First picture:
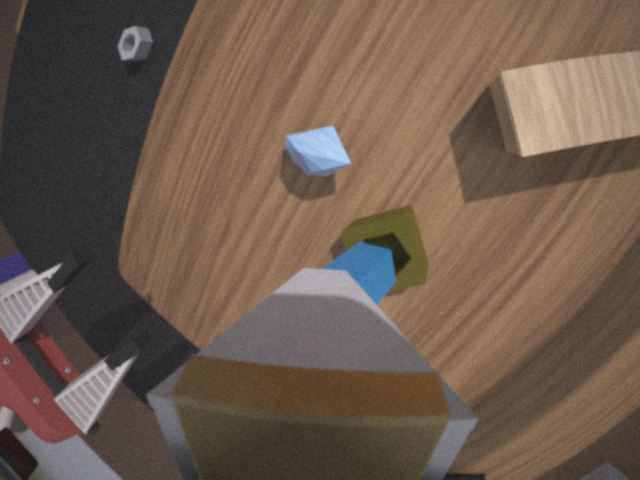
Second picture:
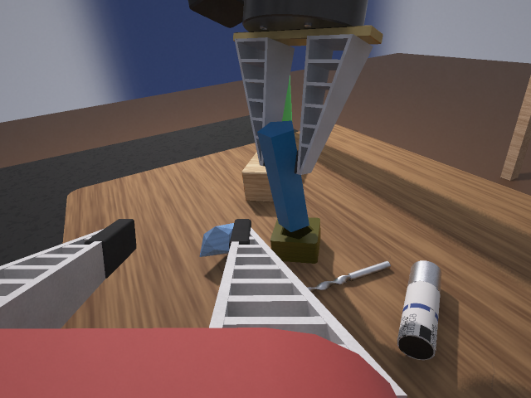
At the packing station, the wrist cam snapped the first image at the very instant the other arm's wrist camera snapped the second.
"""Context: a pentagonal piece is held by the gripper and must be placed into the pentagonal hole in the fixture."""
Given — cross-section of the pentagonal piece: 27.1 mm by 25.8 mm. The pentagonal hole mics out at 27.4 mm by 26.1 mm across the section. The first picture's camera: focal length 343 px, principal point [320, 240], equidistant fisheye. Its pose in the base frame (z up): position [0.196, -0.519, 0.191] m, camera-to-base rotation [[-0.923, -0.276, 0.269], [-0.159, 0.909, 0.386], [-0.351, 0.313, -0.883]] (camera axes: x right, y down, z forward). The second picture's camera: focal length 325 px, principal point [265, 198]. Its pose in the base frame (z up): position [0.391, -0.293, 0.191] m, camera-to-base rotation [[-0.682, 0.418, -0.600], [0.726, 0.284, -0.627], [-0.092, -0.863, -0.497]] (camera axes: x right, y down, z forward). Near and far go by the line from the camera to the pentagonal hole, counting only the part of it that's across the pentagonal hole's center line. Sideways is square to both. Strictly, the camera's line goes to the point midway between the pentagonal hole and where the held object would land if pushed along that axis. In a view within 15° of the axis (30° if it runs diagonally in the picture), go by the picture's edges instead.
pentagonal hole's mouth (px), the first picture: [383, 257]
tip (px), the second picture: [294, 221]

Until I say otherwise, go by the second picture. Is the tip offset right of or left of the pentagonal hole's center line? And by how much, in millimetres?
left, 1 mm

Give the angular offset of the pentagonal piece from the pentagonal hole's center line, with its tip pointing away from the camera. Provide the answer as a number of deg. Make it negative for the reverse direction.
6
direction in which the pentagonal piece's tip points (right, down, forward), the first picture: [0.48, -0.26, 0.84]

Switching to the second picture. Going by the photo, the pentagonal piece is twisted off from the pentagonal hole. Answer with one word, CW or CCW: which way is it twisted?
CW

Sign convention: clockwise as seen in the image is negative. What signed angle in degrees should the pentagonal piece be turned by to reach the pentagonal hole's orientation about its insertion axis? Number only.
24
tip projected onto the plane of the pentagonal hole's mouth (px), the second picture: [295, 231]
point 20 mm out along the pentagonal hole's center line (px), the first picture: [376, 272]
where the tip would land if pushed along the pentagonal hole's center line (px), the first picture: [376, 259]
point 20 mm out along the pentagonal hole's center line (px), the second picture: [295, 209]
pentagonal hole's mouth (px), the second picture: [296, 228]

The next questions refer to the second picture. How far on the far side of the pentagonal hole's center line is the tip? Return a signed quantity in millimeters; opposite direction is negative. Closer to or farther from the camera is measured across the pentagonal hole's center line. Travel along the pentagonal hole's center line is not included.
-4

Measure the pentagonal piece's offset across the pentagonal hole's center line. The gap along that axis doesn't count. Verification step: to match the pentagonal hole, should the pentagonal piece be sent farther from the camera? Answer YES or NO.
YES
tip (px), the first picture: [372, 267]
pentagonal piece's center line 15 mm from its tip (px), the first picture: [361, 277]

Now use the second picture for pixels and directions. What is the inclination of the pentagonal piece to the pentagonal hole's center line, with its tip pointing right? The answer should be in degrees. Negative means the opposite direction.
6

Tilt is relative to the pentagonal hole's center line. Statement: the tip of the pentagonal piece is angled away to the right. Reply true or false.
true

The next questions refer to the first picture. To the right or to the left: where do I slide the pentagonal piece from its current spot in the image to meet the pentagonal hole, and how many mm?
To the right, 3 mm

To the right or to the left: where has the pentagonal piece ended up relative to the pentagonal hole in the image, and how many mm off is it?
To the left, 3 mm
